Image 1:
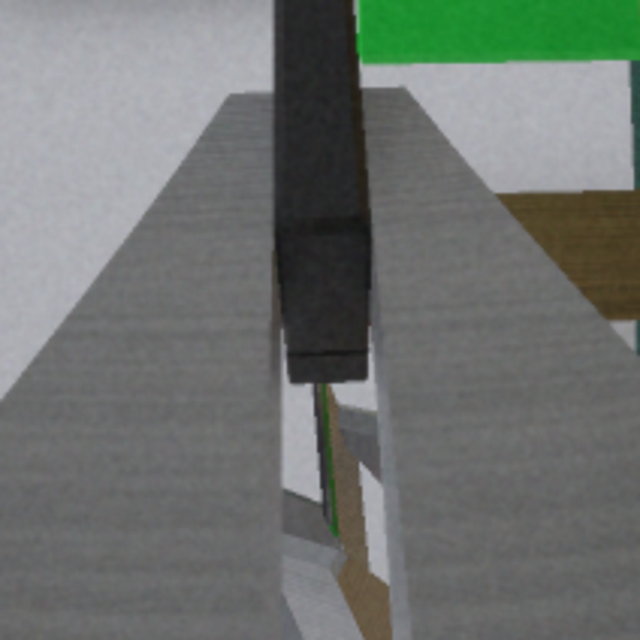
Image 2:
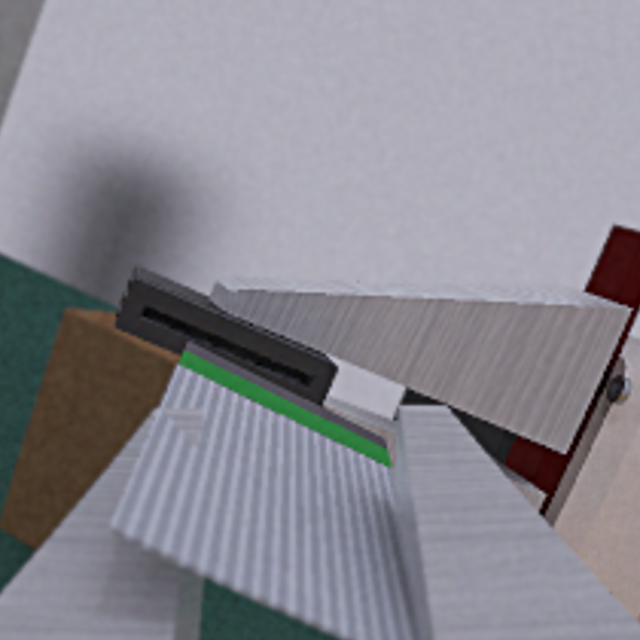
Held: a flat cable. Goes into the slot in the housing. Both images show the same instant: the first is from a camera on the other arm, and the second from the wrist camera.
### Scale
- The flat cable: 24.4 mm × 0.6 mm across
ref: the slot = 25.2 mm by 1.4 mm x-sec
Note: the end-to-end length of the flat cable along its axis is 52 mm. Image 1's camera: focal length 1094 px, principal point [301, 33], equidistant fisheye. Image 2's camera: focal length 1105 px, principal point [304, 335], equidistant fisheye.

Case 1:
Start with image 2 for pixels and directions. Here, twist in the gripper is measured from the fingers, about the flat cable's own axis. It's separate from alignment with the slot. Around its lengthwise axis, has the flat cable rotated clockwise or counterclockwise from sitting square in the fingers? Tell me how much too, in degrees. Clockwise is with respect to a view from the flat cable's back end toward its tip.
Clockwise, 28°

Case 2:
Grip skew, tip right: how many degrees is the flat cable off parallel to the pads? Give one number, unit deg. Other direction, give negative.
0

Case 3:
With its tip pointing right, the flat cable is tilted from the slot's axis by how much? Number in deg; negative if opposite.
8

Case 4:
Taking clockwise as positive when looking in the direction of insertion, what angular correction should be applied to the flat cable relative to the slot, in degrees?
-2°

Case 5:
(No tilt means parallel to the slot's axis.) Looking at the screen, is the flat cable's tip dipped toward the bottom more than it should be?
No

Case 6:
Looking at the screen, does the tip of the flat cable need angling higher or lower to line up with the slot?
Lower
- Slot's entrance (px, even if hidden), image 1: [323, 245]
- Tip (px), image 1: [317, 420]
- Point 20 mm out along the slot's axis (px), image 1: [327, 347]
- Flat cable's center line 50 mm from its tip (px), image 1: [363, 527]
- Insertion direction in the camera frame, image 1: [-0.04, -0.73, -0.68]
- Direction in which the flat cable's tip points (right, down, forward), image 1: [-0.16, -0.65, -0.74]
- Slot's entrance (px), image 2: [227, 347]
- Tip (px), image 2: [286, 392]
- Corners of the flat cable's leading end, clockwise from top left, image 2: [191, 343], [381, 436], [378, 441], [189, 347]
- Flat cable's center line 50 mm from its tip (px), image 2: [279, 592]
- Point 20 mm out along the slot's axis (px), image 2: [240, 373]
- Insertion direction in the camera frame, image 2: [-0.14, -0.14, 0.98]
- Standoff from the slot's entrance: 31 mm
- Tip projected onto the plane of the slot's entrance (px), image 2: [257, 348]
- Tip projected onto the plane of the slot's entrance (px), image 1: [309, 278]

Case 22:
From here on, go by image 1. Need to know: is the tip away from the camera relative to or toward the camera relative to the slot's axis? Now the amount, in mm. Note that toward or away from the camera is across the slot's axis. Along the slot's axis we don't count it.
Toward, 4 mm

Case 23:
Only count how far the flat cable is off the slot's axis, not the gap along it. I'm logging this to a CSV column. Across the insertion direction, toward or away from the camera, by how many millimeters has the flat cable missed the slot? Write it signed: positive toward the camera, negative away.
4
